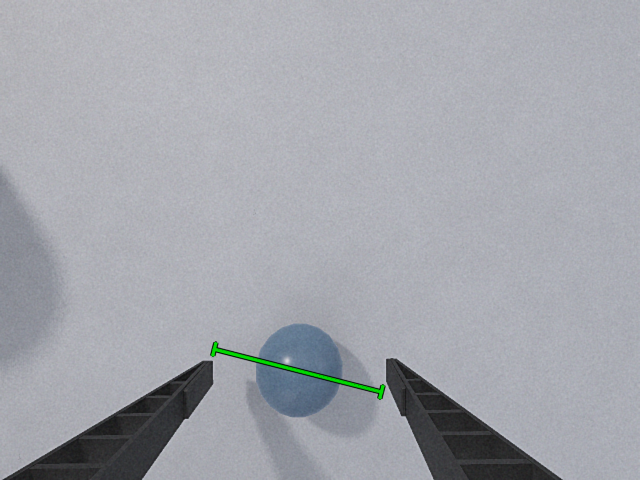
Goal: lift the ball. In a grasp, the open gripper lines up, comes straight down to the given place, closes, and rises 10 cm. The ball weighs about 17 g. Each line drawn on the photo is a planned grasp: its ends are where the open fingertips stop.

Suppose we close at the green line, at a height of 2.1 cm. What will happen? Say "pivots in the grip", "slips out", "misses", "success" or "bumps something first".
success

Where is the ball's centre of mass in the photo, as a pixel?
(299, 368)
